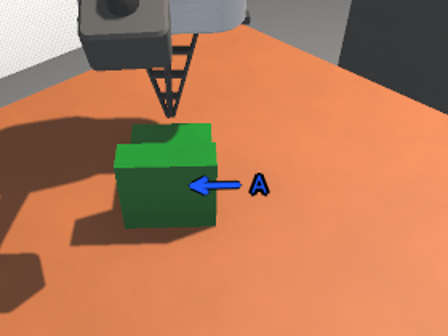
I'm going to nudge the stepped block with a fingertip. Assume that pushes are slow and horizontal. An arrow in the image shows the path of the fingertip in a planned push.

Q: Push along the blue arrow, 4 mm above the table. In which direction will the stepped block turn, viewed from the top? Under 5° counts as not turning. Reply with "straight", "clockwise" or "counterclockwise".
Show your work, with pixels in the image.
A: The push goes from (238, 184) to (192, 185).
In the image, it goes mostly left.
The center of mass is at (170, 173). Projected to the push's height, it's at (171, 187).
The push's line passes through the center of mass.
Pushing left, through the center of mass, slides it with almost no turn.
Answer: straight
